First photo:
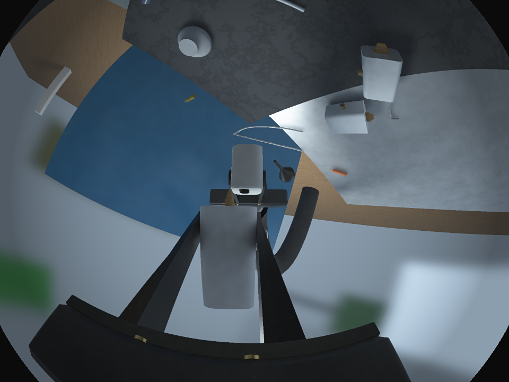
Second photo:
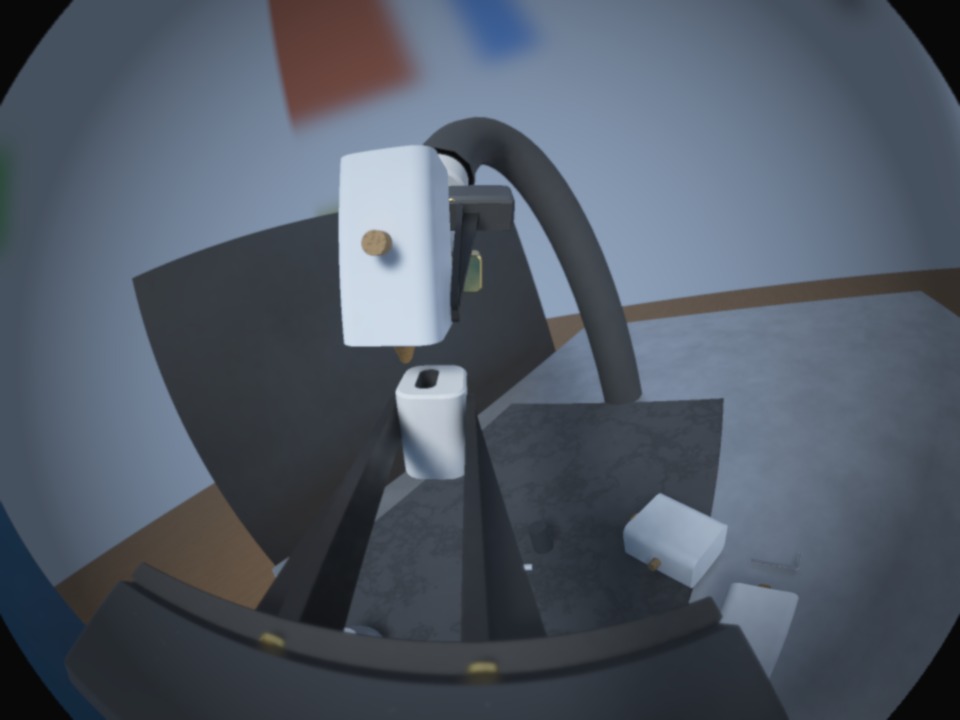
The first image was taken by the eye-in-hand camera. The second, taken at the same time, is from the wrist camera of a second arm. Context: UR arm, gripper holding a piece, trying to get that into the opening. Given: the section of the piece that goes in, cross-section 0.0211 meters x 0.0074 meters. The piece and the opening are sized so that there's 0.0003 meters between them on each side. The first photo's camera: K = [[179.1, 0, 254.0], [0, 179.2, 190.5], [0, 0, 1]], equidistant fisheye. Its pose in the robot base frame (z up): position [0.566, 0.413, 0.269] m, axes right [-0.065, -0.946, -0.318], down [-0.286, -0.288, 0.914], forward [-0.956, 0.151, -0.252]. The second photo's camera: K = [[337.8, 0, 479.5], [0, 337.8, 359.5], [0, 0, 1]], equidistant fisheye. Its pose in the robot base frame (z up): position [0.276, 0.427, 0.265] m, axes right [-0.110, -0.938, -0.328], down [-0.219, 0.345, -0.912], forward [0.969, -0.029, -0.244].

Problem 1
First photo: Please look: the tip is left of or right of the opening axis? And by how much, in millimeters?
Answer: Left, 12 mm

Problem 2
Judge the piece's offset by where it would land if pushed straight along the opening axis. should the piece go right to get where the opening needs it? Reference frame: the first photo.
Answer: yes

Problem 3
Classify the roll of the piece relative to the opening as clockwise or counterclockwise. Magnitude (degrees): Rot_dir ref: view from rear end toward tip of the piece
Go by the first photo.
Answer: Clockwise, 4 degrees

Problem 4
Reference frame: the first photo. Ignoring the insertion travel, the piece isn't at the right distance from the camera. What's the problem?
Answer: It's too close to the camera.

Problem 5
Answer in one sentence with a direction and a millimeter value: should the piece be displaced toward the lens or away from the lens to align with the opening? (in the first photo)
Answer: It should be displaced 14 mm away from the lens.

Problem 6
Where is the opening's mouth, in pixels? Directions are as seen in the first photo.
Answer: (244, 191)

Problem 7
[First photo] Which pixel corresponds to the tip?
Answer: (230, 191)

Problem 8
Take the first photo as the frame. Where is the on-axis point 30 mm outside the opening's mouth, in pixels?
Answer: (244, 224)

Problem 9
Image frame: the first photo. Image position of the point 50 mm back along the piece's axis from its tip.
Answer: (229, 253)

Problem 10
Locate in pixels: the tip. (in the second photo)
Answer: (407, 359)

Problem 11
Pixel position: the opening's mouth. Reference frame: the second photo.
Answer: (427, 378)

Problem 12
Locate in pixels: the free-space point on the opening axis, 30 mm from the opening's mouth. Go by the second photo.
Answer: (423, 306)

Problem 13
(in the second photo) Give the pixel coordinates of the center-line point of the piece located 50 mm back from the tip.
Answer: (400, 249)

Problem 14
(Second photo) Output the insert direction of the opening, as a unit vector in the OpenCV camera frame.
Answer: [0.01, 0.95, 0.31]

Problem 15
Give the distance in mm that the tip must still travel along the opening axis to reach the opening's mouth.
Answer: 3 mm

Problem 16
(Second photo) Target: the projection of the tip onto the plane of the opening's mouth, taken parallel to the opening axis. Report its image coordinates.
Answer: (407, 366)

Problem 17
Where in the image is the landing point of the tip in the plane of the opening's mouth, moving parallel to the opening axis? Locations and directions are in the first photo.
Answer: (230, 187)
